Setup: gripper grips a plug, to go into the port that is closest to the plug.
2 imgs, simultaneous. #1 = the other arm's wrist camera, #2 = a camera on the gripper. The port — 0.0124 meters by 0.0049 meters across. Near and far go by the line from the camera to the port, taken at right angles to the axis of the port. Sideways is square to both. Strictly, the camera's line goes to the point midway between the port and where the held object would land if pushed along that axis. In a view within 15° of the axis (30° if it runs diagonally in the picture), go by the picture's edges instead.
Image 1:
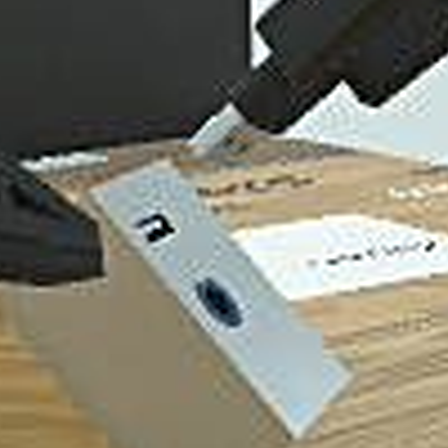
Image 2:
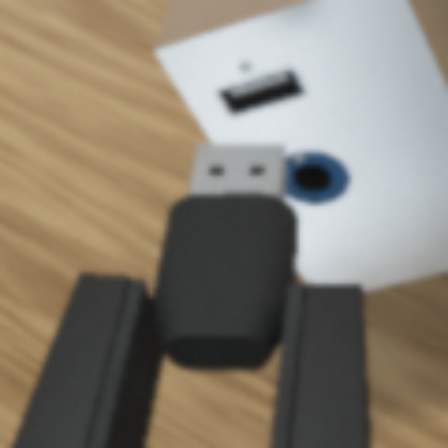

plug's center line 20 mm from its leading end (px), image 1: (286, 86)
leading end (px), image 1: (209, 155)
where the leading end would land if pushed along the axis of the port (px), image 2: (257, 74)
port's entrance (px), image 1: (155, 227)
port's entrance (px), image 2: (261, 92)
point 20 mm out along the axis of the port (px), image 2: (245, 184)
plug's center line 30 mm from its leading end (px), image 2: (220, 328)
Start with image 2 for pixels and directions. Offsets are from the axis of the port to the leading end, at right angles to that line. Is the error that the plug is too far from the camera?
No
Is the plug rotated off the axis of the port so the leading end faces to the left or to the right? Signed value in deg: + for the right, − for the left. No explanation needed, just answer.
-2
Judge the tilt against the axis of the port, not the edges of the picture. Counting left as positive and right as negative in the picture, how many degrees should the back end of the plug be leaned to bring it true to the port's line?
2°
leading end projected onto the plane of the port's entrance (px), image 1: (146, 213)
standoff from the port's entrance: 17.9 mm
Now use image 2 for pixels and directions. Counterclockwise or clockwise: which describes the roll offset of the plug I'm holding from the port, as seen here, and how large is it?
Clockwise, 20°.
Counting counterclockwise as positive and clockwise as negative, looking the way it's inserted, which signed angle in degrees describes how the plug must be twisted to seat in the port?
20°
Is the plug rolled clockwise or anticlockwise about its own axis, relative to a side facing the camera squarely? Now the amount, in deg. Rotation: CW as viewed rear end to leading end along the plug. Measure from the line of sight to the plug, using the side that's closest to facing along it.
anticlockwise, 12 degrees
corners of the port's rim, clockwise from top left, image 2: (217, 91), (291, 69), (305, 93), (232, 114)
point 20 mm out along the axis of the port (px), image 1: (227, 162)
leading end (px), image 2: (242, 155)
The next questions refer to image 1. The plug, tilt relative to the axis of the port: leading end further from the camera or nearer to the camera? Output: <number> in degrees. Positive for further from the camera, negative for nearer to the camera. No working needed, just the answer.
-2
